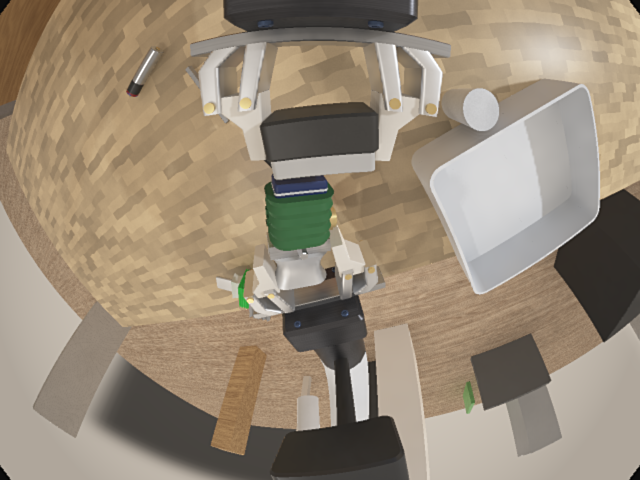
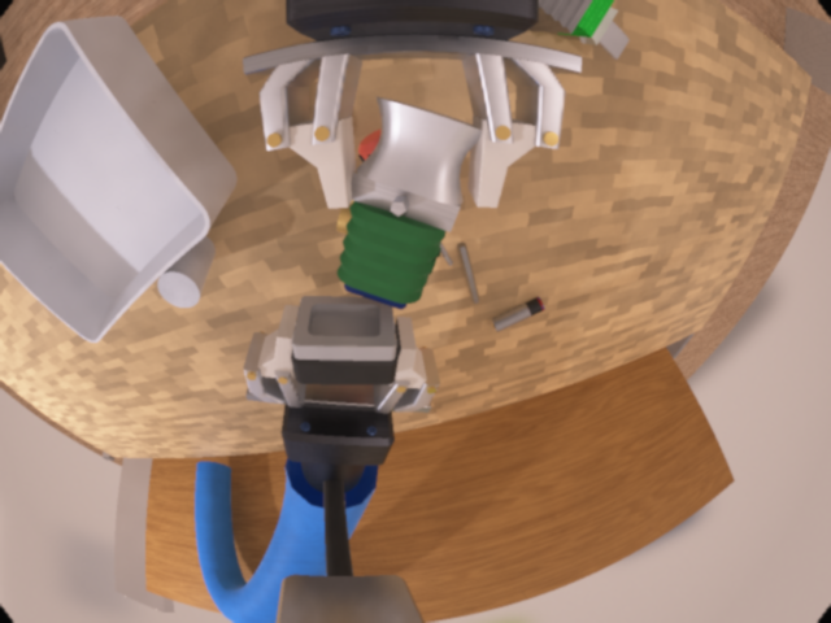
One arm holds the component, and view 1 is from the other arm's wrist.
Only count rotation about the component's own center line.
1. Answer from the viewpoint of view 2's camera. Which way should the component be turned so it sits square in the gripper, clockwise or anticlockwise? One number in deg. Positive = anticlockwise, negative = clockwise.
9.7

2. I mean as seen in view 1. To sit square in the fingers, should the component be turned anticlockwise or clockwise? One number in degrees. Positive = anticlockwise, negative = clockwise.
-9.7

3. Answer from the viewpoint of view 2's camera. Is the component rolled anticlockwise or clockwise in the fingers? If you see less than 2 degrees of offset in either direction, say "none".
Clockwise
